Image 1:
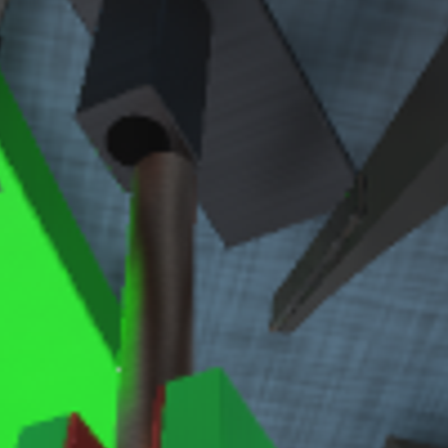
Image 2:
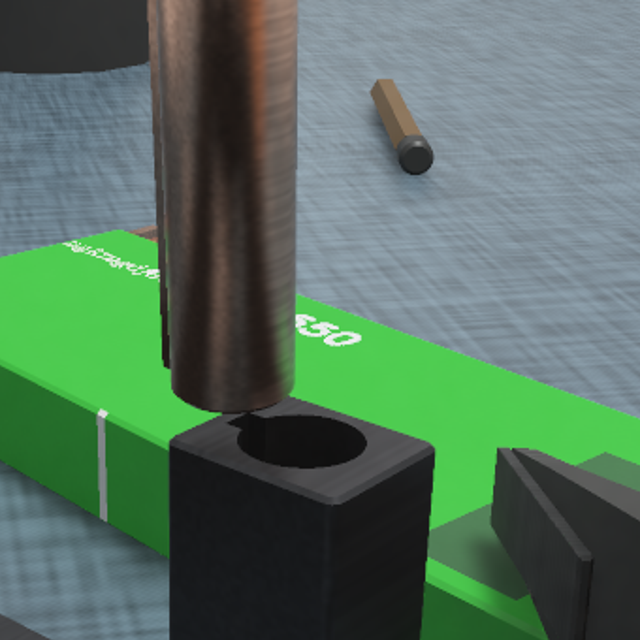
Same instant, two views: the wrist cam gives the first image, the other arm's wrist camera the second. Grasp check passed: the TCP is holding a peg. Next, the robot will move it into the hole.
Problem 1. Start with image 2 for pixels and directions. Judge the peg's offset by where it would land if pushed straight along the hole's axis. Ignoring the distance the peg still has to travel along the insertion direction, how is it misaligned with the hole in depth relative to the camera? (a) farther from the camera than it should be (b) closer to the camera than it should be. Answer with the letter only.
a
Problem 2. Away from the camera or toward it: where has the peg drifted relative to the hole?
Away from it
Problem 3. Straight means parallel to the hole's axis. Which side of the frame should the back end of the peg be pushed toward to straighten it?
Right
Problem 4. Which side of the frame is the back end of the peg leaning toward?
Left
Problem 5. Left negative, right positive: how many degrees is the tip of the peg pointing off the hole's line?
1.5°
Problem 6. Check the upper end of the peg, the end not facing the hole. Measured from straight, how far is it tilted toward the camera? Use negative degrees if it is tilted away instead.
3.5°
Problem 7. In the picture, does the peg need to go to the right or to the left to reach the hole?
It needs to go to the right.
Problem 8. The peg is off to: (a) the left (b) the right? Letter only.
a
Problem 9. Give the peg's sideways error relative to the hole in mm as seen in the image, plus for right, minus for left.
-5 mm
